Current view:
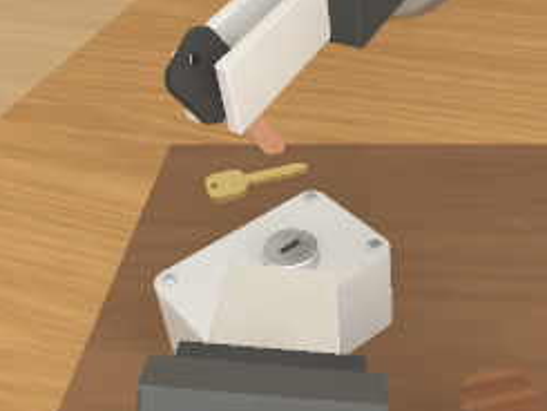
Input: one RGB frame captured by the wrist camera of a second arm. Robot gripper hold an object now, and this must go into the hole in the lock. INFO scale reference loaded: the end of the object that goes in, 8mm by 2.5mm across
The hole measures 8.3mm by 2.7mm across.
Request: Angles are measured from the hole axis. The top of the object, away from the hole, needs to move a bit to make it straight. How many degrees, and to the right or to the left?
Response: 30° to the right
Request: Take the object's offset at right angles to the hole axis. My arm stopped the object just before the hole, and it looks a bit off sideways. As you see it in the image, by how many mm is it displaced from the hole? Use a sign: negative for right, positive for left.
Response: -1 mm
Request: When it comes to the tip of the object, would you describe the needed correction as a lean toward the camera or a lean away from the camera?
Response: Toward
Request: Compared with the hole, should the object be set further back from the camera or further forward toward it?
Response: Further back
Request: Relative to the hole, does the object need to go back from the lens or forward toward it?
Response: Back from the lens, 2 mm.
